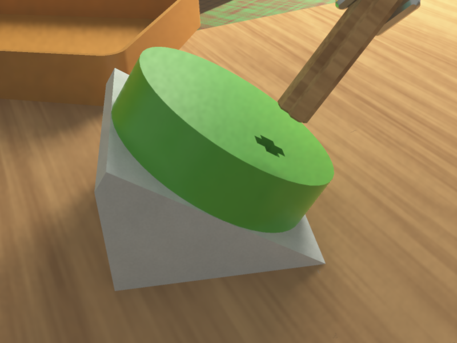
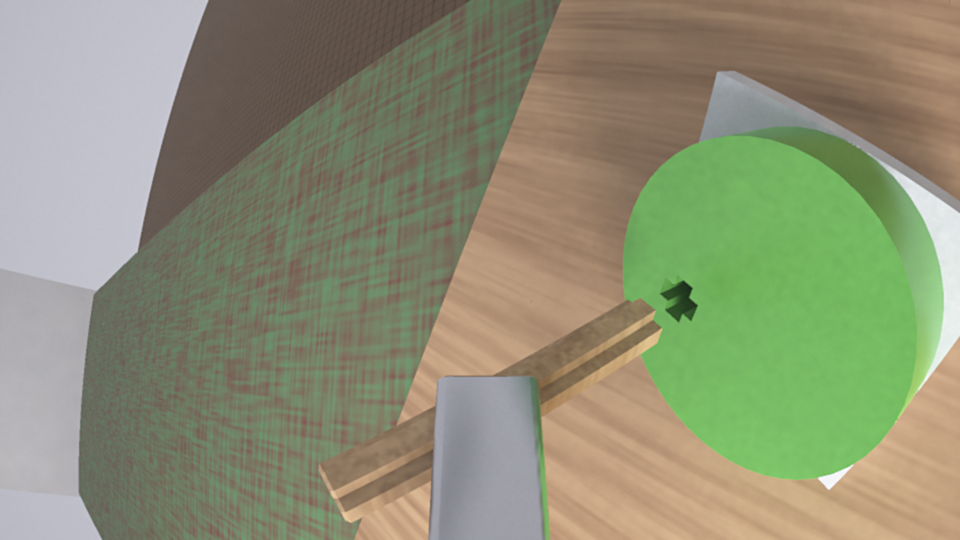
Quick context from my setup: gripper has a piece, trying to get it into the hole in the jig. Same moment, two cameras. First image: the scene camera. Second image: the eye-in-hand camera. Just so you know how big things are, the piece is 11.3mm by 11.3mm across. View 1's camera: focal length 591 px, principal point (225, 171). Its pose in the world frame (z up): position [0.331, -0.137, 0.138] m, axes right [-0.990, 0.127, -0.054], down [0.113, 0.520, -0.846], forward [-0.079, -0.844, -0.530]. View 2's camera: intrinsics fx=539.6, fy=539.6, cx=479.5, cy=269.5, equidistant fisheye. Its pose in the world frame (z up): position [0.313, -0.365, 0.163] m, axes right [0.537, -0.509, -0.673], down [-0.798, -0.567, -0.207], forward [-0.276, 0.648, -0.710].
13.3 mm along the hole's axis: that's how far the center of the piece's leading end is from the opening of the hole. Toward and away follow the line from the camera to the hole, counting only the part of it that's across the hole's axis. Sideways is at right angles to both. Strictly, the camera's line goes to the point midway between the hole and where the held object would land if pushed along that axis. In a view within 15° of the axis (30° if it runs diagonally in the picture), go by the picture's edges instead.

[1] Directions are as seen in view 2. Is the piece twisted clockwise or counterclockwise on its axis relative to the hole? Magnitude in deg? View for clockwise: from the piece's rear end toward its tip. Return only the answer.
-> Clockwise, 0.3°
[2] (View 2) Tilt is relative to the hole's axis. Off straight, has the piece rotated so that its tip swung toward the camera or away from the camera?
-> Toward the camera
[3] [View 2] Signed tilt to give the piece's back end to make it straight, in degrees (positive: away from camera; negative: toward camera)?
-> -2.1°
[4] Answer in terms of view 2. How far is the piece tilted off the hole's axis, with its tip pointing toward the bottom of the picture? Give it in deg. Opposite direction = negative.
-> -5.0
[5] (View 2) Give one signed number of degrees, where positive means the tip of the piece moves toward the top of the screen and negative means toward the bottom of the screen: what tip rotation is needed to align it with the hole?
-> -5.0
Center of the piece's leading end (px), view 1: (290, 113)
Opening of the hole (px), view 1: (269, 146)
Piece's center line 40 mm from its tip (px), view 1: (367, 14)
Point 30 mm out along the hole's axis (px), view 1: (319, 74)
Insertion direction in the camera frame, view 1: [-0.51, 0.76, 0.39]
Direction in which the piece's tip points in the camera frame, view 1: [-0.57, 0.76, 0.32]
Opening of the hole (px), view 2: (678, 299)
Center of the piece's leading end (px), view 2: (644, 319)
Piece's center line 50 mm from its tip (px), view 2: (465, 425)
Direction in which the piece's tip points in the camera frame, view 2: [0.83, -0.37, 0.41]
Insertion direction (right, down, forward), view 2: [0.86, -0.28, 0.43]
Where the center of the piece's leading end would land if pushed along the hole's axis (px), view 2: (680, 301)
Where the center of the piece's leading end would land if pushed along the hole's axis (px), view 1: (269, 144)
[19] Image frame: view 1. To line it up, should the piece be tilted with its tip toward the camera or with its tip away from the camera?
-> Tilt it 4.8° with its tip away from the camera.
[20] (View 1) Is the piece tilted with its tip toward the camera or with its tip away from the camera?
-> It's tilted 4.8° with its tip toward the camera.
